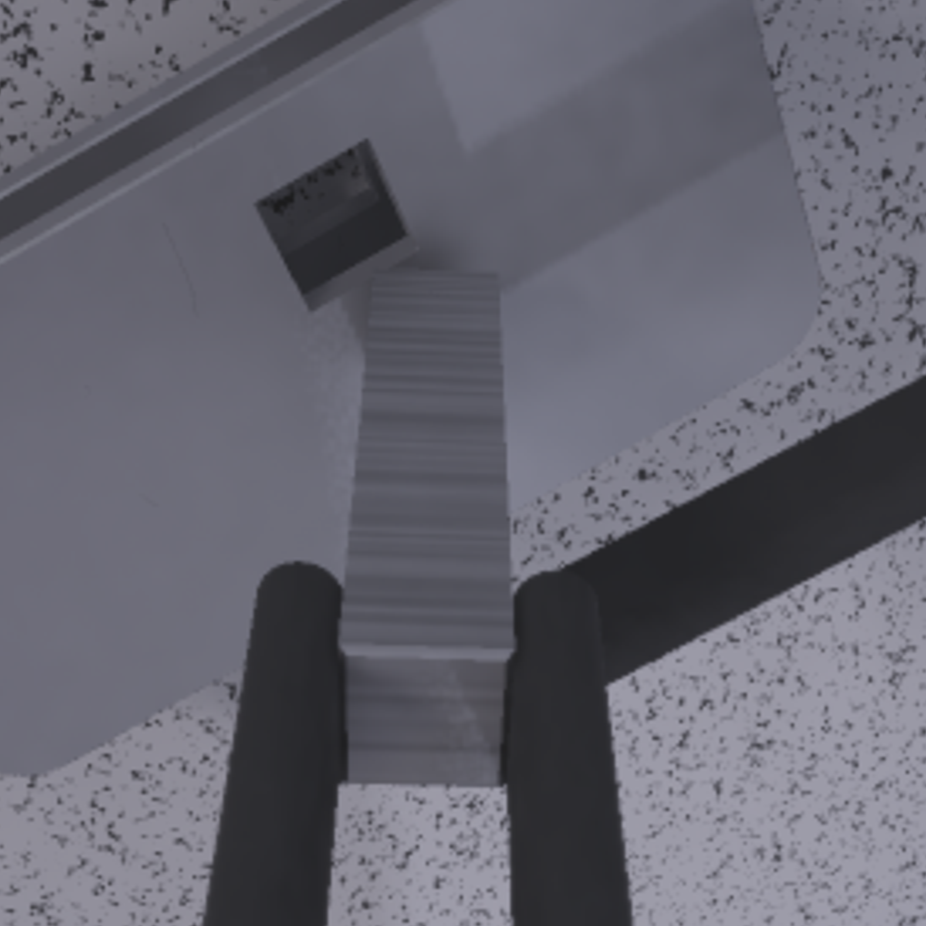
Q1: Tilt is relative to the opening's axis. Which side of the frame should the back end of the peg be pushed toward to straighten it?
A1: Right
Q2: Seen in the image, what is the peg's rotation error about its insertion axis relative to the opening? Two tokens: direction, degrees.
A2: clockwise 25.2
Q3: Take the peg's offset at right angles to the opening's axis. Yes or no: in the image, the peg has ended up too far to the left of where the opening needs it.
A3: No
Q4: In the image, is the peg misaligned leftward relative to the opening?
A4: No
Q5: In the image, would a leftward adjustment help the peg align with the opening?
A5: Yes
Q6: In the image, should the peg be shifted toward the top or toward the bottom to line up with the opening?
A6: Toward the top
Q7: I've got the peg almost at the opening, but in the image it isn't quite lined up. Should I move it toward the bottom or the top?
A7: top
